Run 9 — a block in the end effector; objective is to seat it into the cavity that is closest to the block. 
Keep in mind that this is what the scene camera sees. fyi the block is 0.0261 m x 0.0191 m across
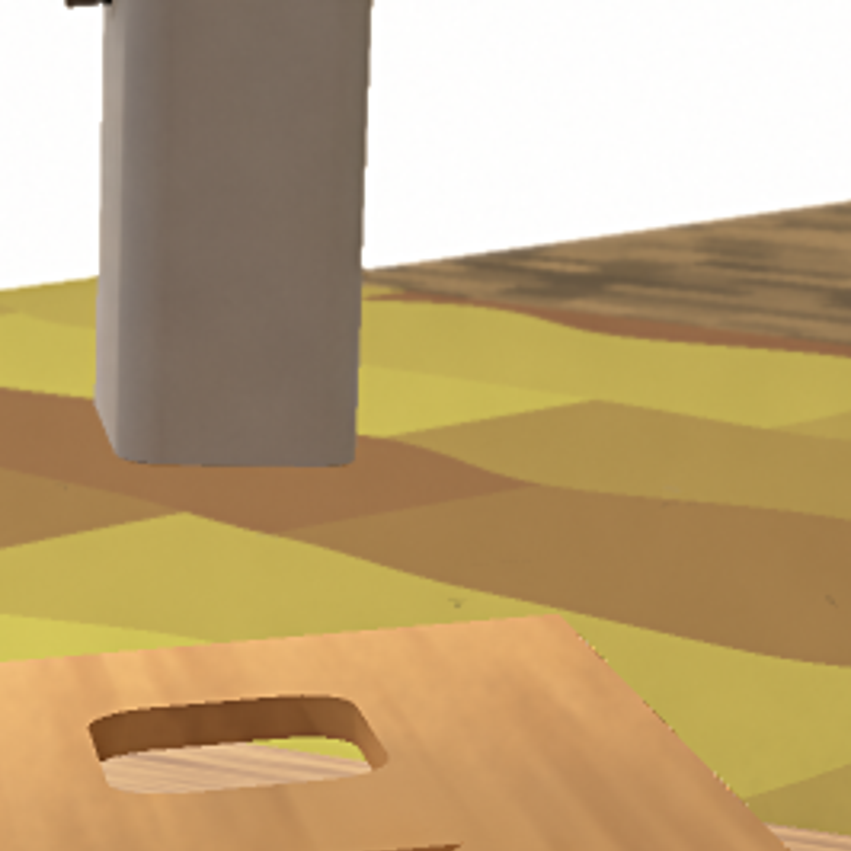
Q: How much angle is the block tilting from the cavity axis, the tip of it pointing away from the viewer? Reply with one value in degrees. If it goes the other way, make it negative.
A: 3
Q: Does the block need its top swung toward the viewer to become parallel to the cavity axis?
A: No
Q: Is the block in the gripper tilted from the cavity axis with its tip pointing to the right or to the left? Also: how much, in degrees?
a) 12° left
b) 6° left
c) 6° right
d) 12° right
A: b
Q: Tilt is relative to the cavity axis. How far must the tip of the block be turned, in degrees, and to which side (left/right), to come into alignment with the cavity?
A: 6 degrees, right
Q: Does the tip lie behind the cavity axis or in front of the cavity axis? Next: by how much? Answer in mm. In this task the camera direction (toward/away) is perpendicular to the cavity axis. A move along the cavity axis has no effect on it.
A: 2 mm in front
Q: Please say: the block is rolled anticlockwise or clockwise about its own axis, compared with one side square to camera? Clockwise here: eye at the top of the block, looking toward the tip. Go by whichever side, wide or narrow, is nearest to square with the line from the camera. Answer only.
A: Anticlockwise
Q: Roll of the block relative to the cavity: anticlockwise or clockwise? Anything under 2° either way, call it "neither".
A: neither
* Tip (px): (222, 431)
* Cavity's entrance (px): (235, 742)
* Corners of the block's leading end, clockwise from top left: (90, 397), (316, 401), (362, 468), (118, 465)
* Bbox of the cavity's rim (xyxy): [82, 690, 400, 799]
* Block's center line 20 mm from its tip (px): (229, 185)
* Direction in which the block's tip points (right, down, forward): [-0.06, 0.95, 0.31]
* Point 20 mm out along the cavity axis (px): (218, 506)
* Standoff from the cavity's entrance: 26 mm
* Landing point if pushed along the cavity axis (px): (244, 746)
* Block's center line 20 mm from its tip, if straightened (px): (204, 183)
